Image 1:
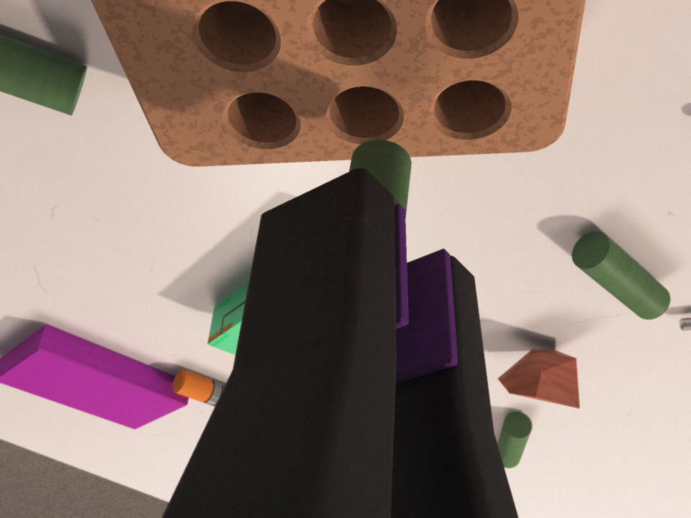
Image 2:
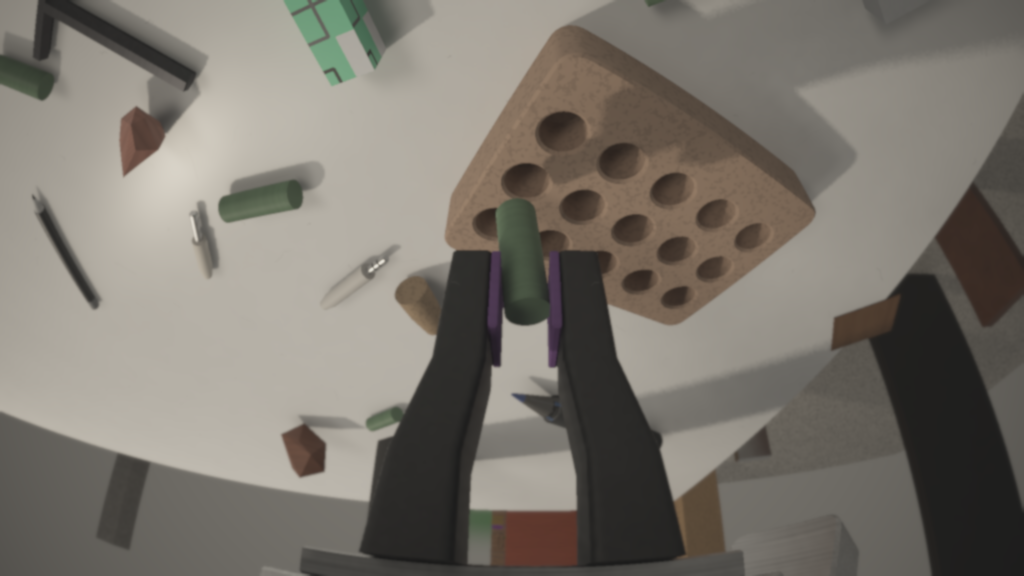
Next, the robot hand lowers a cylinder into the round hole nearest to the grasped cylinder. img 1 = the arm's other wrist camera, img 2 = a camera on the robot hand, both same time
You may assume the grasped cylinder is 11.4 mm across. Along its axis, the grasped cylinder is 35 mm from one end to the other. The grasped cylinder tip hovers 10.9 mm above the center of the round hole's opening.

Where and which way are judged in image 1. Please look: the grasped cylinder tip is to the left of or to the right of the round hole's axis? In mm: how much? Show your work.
Tip at (381, 162), round hole at (364, 116)
Gap along the axis ≈ 10.9 mm
Pushed straight in, it lands at (382, 121)
Its miss has a component of 18.9 px right
Scale that way ≈ 5.08 px/mm
Offset = 18.9 / 5.08 = 3.7 mm
Answer: 3.7 mm right
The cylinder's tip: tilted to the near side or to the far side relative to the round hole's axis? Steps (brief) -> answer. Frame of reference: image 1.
If it were straight, the cylinder would be seen about 47° from end-on
It's seen about 44° from end-on
Its back end leans 47 - 44 = 3° to the near side, so its tip points to the far side
Answer: far side
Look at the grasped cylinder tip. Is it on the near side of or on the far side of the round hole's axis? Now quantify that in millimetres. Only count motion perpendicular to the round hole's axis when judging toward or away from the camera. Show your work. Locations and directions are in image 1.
Image 1: tip at (381, 162), round hole at (364, 116)
Image 2: tip at (515, 213), round hole at (526, 182)
Let g be the gap along the axis, d the offset away from image 1's camera, and s the offset to the right in image 1
s ≈ 3.7 mm
In image 1 it looks 8.4 mm out along the axis: 0.69 g + 0.72 d - 0.01 s = 8.4
In image 2 it looks 8.8 mm out along the axis: 0.64 g - 0.46 d + 0.61 s = 8.8
Solving: g = 11.0 mm, d = 1.1 mm
Answer: 1.1 mm to the far side
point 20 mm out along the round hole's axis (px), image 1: (359, 194)
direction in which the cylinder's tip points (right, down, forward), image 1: [0.13, -0.77, 0.63]
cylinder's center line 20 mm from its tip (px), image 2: (522, 265)
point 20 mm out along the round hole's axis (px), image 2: (526, 230)
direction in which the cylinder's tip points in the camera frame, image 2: [-0.08, -0.76, 0.64]
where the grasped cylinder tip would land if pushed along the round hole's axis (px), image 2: (516, 188)
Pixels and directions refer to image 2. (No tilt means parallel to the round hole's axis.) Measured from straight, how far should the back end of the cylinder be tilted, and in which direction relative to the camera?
2°, away from the camera
